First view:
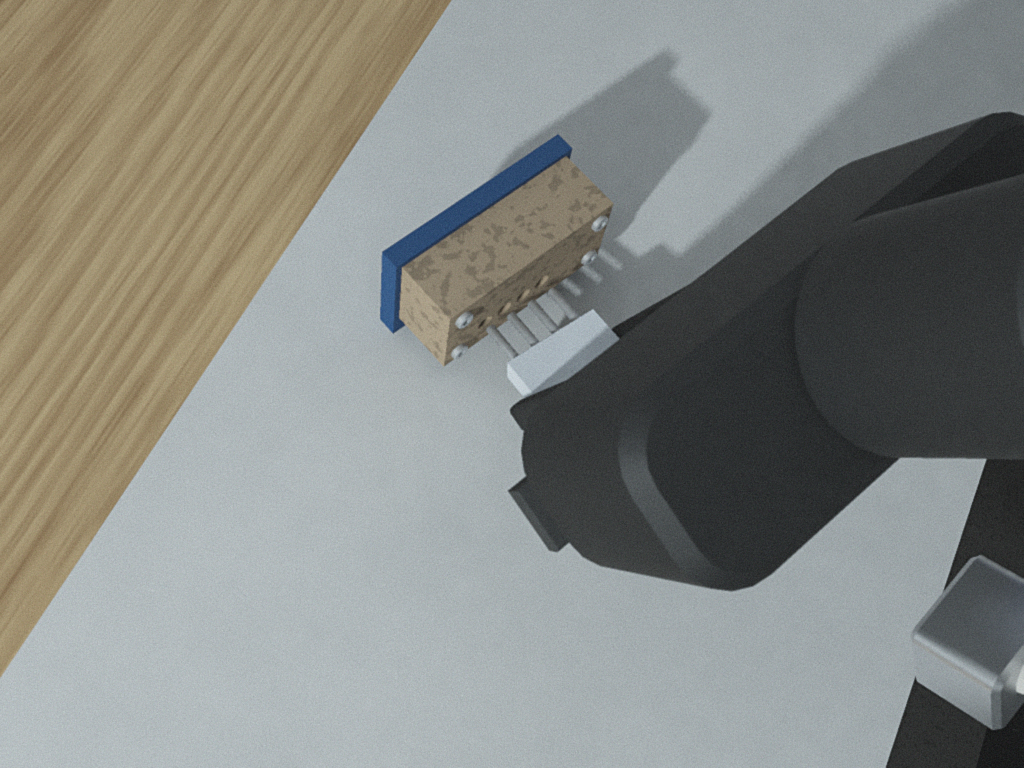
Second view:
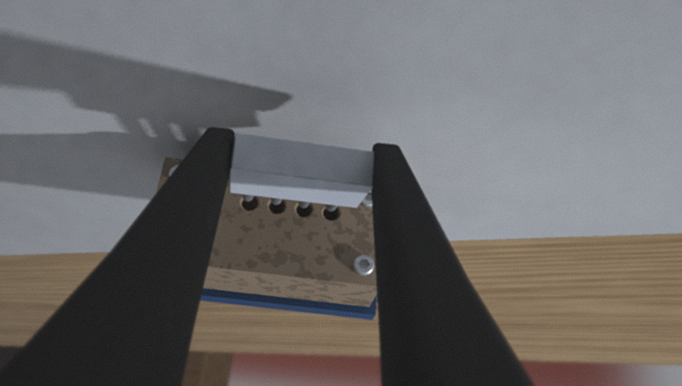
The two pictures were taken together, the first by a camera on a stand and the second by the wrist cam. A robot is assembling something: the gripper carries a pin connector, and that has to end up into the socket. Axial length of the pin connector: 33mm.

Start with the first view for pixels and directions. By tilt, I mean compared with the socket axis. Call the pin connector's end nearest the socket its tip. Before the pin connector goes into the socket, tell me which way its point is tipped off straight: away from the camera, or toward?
Away
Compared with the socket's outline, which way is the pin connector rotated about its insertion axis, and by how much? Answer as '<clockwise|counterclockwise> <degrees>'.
counterclockwise 2
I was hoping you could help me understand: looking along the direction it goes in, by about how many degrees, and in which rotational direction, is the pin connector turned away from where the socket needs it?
2° counterclockwise
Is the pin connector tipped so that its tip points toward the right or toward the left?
Its tip points toward the right.
